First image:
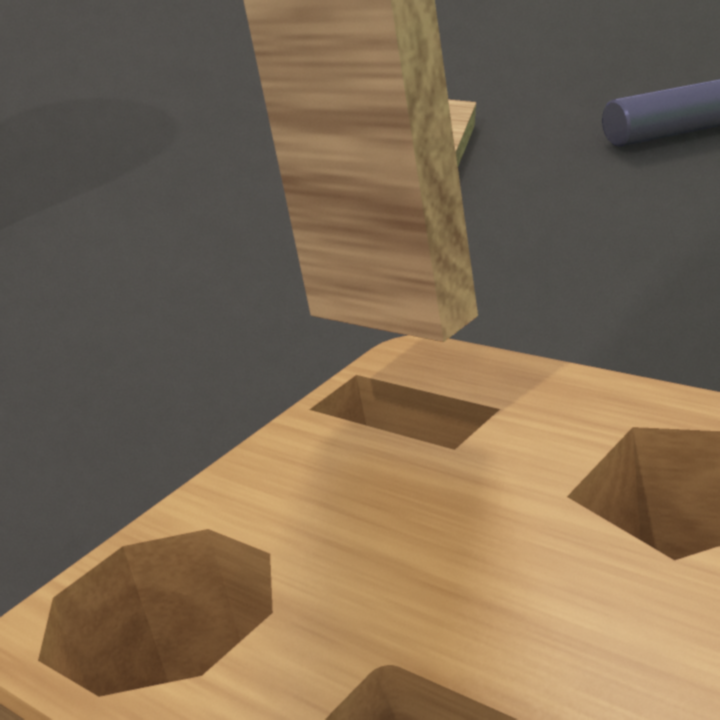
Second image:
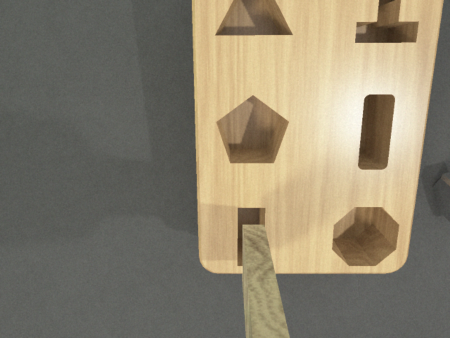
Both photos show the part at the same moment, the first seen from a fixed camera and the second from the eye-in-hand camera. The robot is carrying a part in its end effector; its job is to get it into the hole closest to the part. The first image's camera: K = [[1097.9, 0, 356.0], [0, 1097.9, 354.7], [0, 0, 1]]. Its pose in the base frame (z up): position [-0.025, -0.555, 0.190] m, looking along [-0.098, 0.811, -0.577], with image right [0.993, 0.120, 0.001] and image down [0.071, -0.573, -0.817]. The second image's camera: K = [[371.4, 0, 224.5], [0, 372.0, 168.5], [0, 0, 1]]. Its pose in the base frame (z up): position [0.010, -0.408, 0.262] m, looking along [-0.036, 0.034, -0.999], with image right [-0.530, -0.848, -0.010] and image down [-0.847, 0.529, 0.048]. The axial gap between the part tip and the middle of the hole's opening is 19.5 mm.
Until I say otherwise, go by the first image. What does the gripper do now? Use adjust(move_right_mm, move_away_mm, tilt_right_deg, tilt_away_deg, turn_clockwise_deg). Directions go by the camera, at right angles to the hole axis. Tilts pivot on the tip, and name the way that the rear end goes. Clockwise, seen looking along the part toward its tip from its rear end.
adjust(-1.2, 0.9, 0, 0, 0)
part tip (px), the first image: (392, 316)
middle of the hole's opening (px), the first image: (401, 409)
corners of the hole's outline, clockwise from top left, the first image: (308, 409), (356, 374), (500, 409), (454, 449)
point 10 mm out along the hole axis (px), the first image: (393, 362)
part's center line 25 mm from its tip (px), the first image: (368, 183)
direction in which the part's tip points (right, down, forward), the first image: [0.17, 0.88, 0.45]
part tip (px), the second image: (253, 252)
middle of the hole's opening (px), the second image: (251, 237)
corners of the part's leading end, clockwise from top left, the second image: (242, 224), (264, 224), (263, 279), (242, 279)
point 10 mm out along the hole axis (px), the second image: (252, 246)
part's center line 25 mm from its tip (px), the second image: (256, 281)
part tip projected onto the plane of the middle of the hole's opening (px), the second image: (250, 235)
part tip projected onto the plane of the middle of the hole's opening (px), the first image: (408, 410)
